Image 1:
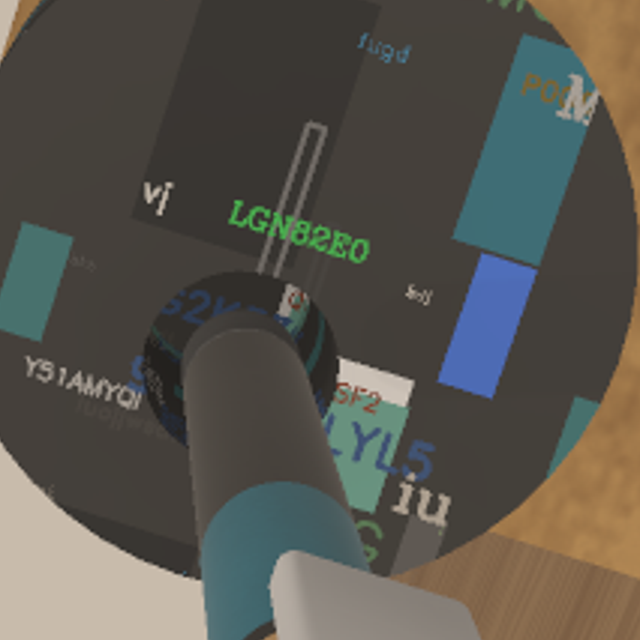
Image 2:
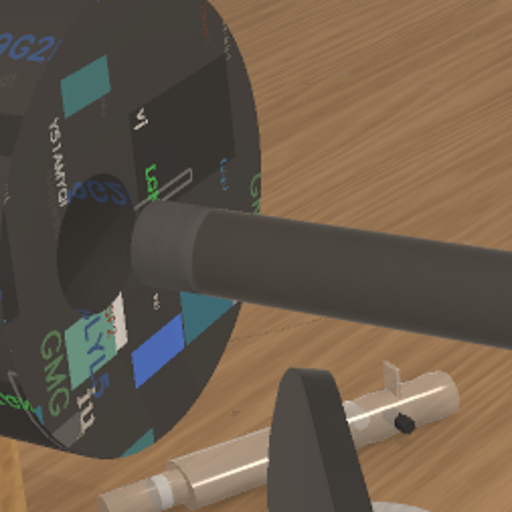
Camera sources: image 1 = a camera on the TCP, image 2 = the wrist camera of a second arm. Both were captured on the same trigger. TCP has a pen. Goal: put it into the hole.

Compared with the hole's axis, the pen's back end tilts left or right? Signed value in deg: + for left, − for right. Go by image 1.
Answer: -0.3

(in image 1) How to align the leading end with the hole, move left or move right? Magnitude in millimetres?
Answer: right, 0.2 mm

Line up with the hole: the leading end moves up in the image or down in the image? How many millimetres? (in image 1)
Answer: down, 1.7 mm

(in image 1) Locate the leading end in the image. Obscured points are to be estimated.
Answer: (240, 366)

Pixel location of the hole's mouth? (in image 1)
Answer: (240, 367)

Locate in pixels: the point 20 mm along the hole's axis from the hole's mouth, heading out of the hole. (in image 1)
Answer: (250, 419)

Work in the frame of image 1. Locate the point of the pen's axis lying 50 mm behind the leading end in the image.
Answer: (274, 526)

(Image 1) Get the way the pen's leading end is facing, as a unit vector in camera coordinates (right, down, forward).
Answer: [0.02, -0.14, 0.99]

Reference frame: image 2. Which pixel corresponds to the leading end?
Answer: (147, 241)

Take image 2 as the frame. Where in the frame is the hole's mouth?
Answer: (97, 244)

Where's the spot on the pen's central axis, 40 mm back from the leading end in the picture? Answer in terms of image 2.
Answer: (441, 289)

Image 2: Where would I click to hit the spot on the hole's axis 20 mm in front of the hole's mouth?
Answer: (232, 265)

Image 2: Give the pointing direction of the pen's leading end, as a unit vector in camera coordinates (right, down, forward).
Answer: [-0.81, -0.08, 0.58]

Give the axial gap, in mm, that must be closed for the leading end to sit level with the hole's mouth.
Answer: 6.7 mm

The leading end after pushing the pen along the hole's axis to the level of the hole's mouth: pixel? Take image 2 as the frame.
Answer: (103, 234)

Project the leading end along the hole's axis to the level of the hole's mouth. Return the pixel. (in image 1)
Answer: (237, 350)
